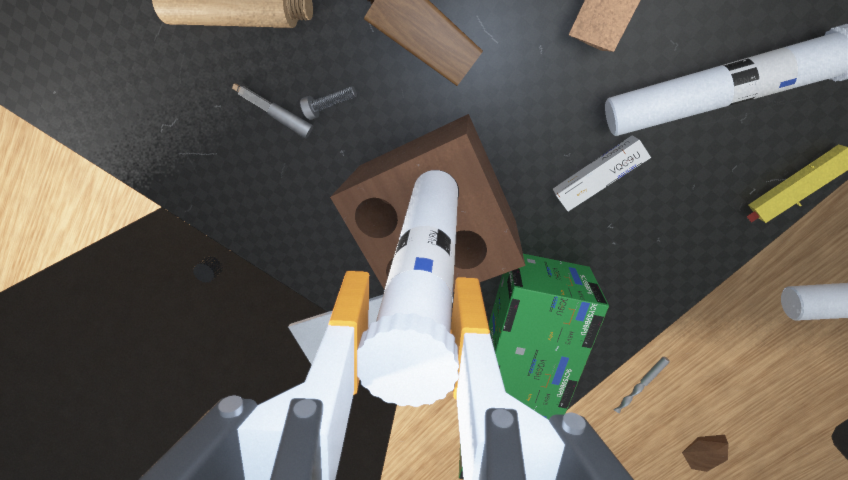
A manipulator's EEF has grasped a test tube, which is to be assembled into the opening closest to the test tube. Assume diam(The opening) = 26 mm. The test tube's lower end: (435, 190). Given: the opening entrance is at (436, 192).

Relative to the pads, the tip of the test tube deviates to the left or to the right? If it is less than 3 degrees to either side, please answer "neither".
right
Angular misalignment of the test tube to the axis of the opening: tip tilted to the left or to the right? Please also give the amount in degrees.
2 degrees left
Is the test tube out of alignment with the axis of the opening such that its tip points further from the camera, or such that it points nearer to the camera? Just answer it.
nearer
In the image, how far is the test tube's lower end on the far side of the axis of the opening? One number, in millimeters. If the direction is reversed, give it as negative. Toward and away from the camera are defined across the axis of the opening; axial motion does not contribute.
-4
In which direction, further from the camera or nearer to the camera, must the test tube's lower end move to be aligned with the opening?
further
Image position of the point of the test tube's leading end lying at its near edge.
(440, 172)
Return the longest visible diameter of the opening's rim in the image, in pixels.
45
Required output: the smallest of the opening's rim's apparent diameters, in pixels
43
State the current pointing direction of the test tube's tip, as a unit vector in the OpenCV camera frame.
[0.08, -0.48, 0.88]
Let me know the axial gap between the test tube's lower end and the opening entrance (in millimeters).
8
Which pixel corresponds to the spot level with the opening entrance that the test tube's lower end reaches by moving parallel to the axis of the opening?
(437, 186)
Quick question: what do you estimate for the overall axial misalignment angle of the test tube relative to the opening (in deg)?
5
